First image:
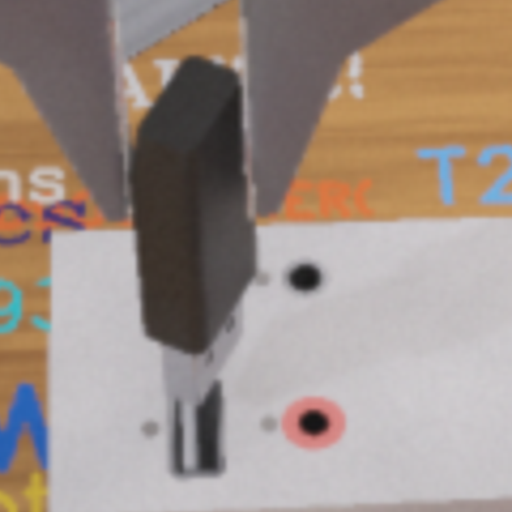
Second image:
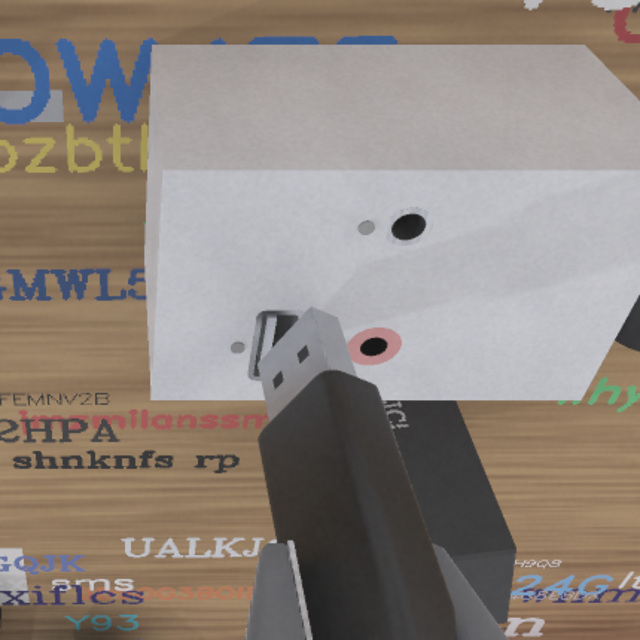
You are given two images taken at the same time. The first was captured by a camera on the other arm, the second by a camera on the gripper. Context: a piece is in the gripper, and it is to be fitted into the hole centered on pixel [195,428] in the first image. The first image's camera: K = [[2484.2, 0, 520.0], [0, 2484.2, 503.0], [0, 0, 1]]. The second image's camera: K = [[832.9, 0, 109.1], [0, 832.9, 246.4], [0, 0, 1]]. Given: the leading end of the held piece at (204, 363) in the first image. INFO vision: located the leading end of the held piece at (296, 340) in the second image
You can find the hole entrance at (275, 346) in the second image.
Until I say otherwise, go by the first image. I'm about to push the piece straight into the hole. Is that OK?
Not yet. Roll the piece 28° counterclockwise, as seen from its back end. Shift the piece 1.6 mm left and 5.9 mm to the near side. Then guide it straight in.

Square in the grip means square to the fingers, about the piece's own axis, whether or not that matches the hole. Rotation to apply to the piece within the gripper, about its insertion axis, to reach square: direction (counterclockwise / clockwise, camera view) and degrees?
counterclockwise, 28°

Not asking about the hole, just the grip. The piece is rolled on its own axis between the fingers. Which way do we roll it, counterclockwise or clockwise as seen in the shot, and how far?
Counterclockwise, 28°

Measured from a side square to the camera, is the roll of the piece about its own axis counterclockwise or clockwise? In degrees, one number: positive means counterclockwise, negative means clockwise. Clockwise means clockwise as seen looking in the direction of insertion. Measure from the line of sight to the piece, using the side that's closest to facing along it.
-29

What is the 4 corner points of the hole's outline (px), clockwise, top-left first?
(173, 385), (215, 383), (218, 471), (175, 473)

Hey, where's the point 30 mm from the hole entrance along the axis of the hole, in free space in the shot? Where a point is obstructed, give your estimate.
(182, 271)

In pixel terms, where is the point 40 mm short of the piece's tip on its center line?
(191, 135)

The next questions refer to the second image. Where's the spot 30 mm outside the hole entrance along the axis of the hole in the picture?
(316, 542)

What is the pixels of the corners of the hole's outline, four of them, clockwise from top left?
(262, 314), (299, 314), (286, 376), (252, 376)

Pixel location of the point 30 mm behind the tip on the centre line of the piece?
(351, 549)

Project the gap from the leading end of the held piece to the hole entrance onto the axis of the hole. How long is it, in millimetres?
4.6 mm

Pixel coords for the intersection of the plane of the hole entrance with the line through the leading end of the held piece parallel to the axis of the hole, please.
(290, 316)

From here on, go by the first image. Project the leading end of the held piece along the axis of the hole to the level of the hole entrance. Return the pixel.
(206, 385)

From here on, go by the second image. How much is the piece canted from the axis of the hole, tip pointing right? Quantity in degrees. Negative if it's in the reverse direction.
-1
